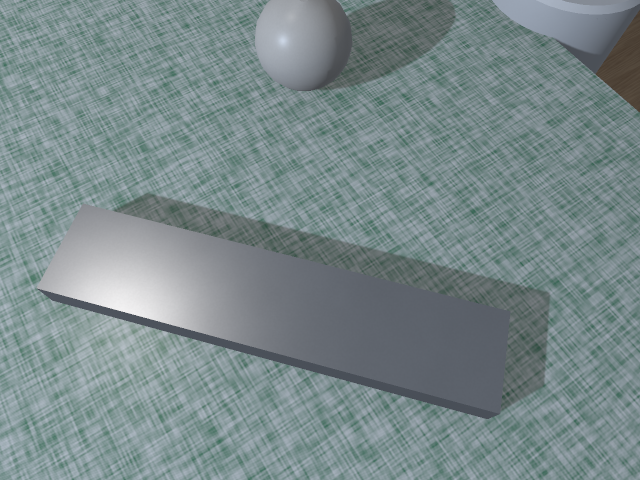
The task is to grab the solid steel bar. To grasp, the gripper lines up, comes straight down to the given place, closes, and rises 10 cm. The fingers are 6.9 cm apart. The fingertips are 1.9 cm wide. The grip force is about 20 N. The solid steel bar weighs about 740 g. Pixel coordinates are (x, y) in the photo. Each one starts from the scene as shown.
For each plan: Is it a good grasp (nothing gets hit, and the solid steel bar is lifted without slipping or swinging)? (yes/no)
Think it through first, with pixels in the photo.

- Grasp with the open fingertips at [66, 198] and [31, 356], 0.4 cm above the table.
Way in: clear.
The fingers overlap it by 1.0 cm from their tips.
They meet a corner or a slope.
That's too steep for friction to hold.
Answer: no

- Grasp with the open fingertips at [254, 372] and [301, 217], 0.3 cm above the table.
Way in: clear.
The fingers overlap it by 1.1 cm from their tips.
Width at the pads: 3.8 cm
Once gripped, the pads press on it head-on.
Weight: about 740 g
Center of mass: [274, 305], 0.1 cm horizontally from the middle of where it's gripped
The pads can hold that.
Answer: yes

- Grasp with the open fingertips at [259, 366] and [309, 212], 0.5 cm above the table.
Way in: clear.
The fingers overlap it by 0.8 cm from their tips.
Width at the pads: 3.8 cm
Once gripped, the pads press on it head-on.
Weight: about 740 g
Center of mass: [274, 305], 0.2 cm horizontally from the middle of where it's gripped
The pads can hold that.
Answer: yes

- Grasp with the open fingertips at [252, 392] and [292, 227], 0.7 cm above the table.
Way in: clear.
The fingers overlap it by 0.7 cm from their tips.
Width at the pads: 3.9 cm
Once gripped, the pads press on it head-on.
Weight: about 740 g
Center of mass: [274, 305], 0.1 cm horizontally from the middle of where it's gripped
The pads can hold that.
Answer: yes

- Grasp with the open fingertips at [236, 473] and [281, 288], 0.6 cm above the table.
Way in: a finger hits the solid steel bar at [257, 276].
Answer: no

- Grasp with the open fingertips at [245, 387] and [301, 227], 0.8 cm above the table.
Way in: clear.
The fingers overlap it by 0.6 cm from their tips.
Width at the pads: 3.9 cm
Once gripped, the pads press on it head-on.
Weight: about 740 g
Center of mass: [274, 305], 0.0 cm horizontally from the middle of where it's gripped
The pads can hold that.
Answer: yes

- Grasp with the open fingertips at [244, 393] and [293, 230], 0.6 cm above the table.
Way in: clear.
The fingers overlap it by 0.7 cm from their tips.
Width at the pads: 3.8 cm
Once gripped, the pads press on it head-on.
Weight: about 740 g
Center of mass: [274, 305], 0.2 cm horizontally from the middle of where it's gripped
The pads can hold that.
Answer: yes

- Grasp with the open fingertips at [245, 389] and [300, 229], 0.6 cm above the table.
Way in: clear.
The fingers overlap it by 0.8 cm from their tips.
Width at the pads: 3.9 cm
Once gripped, the pads press on it head-on.
Weight: about 740 g
Center of mass: [274, 305], 0.1 cm horizontally from the middle of where it's gripped
The pads can hold that.
Answer: yes
